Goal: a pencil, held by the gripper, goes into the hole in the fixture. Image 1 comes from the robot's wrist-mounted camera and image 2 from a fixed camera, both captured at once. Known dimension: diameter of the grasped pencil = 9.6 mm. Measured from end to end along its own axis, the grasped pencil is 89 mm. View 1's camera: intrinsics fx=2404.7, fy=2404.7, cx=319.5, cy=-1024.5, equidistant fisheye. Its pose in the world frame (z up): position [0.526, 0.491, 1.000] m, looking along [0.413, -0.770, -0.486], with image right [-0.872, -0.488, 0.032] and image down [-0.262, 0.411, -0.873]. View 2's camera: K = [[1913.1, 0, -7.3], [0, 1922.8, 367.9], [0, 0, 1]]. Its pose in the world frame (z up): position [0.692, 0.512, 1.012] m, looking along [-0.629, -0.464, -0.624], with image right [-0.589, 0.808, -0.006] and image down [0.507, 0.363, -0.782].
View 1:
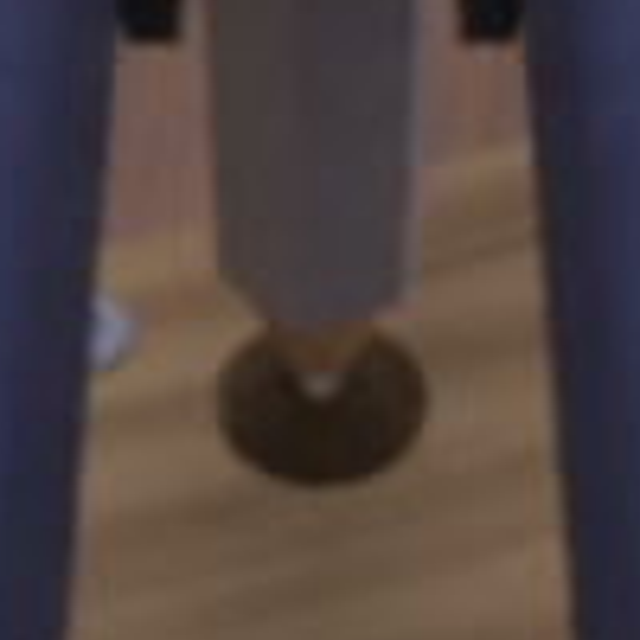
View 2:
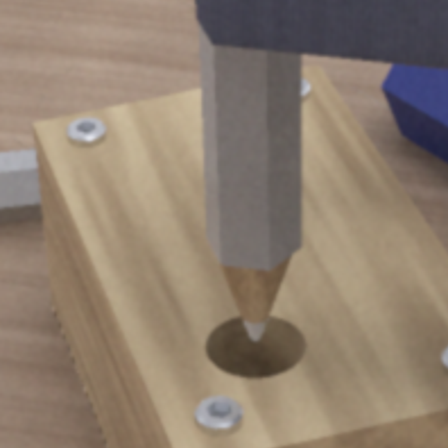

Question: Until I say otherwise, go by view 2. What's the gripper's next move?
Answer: It's lined up and straight, so slide it straight in.
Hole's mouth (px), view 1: (320, 400)
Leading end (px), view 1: (320, 389)
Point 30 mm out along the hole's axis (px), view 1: (321, 8)
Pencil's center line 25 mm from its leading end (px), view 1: (320, 71)
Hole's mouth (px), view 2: (255, 345)
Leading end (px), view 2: (255, 337)
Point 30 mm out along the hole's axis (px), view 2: (250, 97)
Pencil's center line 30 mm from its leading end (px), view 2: (251, 87)
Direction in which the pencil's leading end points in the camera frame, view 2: [0.10, 0.76, 0.64]
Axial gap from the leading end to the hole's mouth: 1.1 mm
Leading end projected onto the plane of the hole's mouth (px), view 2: (255, 345)
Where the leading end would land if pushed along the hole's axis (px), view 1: (320, 401)
